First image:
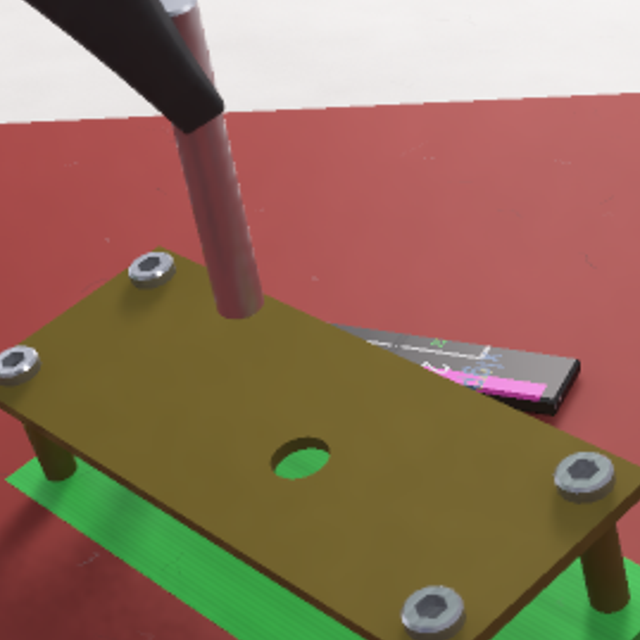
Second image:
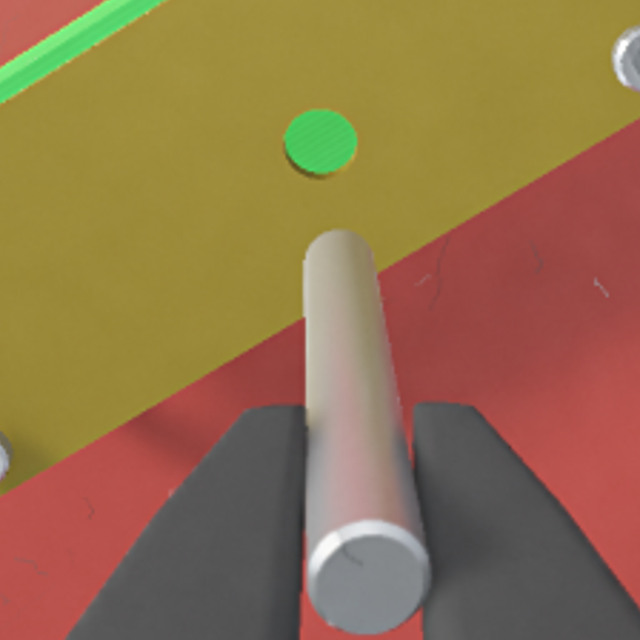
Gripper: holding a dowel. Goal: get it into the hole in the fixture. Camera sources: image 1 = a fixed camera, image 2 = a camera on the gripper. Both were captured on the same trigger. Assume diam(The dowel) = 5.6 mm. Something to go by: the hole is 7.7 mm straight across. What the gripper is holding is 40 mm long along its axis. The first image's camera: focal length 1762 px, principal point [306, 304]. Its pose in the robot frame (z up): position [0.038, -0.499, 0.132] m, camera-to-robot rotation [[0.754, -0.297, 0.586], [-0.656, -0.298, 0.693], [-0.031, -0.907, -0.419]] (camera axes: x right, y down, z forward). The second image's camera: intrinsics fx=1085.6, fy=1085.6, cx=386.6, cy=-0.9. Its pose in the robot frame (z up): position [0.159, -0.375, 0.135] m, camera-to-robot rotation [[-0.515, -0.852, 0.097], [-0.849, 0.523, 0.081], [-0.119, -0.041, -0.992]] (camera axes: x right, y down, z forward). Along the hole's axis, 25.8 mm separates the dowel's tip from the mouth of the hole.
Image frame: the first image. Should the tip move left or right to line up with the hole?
Right

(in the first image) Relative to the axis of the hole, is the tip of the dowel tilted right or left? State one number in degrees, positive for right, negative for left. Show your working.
Tip at [241, 306]
30 mm back along its center line: [188, 83]
If it were straight, that would be at [166, 82]
The difference has a component of 21.1 px right
At about 9.51 px/mm, that's 21.1 / 9.51 = 2.2 mm
Its rear end leans asin(2.2 / 30) = 4° that way, so its tip points left
=> -4

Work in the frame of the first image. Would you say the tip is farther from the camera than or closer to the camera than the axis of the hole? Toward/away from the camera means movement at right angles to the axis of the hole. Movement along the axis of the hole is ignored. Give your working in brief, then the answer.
The first image: tip at [241, 306], hole at [300, 457]
The second image: tip at [339, 261], hole at [320, 144]
Let g be the gap along the axis, d the offset away from the first image's camera, and s the offset to the right in the first image
s ≈ -1.0 mm
In the first image it looks 18.6 mm out along the axis: 0.77 g + 0.63 d = 18.6
In the second image it looks 2.4 mm across the axis (right is positive): -0.99 d - 0.12 s = 2.4
Solving: g = 26.0 mm, d = -2.3 mm
=> Closer

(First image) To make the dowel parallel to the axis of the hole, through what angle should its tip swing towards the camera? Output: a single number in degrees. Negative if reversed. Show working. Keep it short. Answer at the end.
If it were straight, the dowel would be seen about 56° from end-on
It's seen about 53° from end-on
Its rear end leans 56 - 53 = 3° closer to the camera, so its tip points farther from the camera
=> 3
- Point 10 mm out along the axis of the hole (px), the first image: [279, 396]
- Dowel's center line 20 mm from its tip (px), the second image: [350, 377]
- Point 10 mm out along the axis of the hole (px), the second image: [317, 179]
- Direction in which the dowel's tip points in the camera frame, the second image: [-0.08, -0.12, 0.99]
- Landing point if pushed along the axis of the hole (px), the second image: [342, 153]
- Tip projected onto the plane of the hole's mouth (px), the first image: [296, 471]

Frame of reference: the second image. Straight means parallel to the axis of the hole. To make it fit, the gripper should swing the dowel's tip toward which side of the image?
Right

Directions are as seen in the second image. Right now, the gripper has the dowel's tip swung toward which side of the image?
Left
